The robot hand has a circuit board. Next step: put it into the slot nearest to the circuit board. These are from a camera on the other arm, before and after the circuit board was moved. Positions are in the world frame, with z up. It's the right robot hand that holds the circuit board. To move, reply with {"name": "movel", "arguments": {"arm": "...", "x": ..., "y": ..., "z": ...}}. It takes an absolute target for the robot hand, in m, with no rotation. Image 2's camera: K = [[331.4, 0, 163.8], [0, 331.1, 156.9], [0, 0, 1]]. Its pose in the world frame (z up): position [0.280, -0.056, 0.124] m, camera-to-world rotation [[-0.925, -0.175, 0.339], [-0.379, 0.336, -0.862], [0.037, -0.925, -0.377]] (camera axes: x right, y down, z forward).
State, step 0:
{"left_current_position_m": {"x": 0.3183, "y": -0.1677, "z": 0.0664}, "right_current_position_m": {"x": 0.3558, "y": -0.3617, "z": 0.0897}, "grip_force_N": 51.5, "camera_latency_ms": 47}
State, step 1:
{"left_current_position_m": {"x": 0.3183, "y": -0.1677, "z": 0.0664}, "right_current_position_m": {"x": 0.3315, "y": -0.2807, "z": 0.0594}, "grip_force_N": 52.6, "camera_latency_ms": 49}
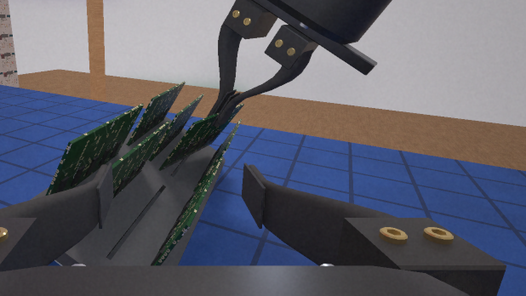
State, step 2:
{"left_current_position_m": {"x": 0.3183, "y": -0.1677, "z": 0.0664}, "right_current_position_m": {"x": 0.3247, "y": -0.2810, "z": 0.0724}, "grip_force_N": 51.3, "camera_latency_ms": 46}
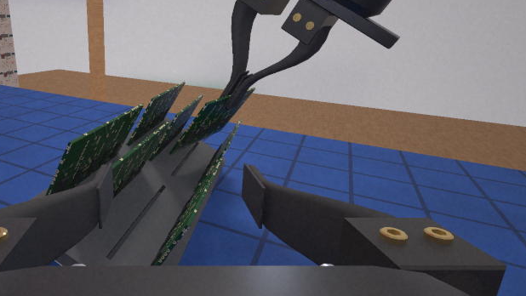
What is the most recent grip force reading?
51.3 N
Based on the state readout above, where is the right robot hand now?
{"x": 0.3247, "y": -0.2810, "z": 0.0724}
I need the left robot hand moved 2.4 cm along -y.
{"name": "movel", "arguments": {"arm": "left", "x": 0.3183, "y": -0.1917, "z": 0.0664}}
